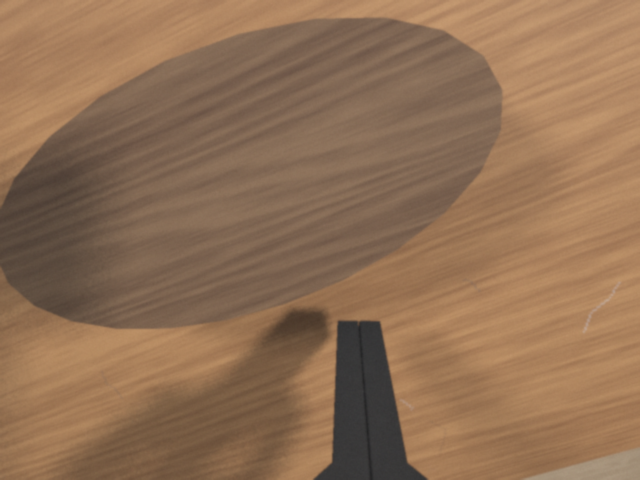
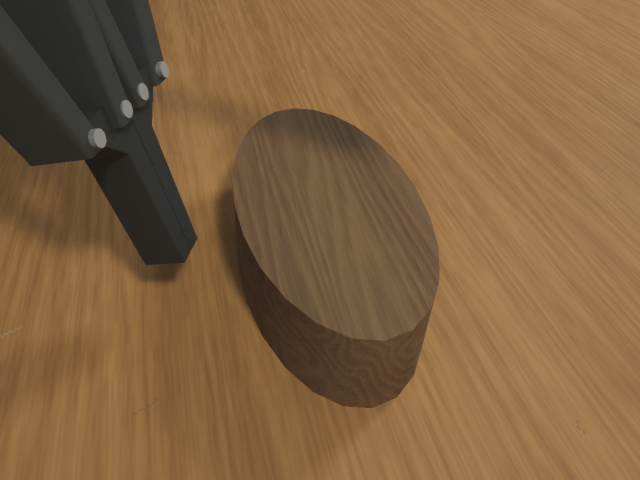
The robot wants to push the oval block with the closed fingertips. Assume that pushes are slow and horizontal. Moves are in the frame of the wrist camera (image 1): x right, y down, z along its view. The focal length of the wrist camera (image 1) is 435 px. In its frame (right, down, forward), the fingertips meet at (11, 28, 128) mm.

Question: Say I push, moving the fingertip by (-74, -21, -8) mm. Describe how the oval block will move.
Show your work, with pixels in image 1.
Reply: The push goes from (357, 336) to (90, 265).
In image 1, it goes mostly left.
The center of mass is at (242, 179). Projected to the push's height, it's at (236, 188).
The push's line passes below the center of mass.
Pushing left, below the center of mass, turns it clockwise.
Answer: It slides, and turns clockwise by about 20° (seen from above).

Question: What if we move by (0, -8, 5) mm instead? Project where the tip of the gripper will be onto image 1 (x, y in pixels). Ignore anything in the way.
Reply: (356, 305)
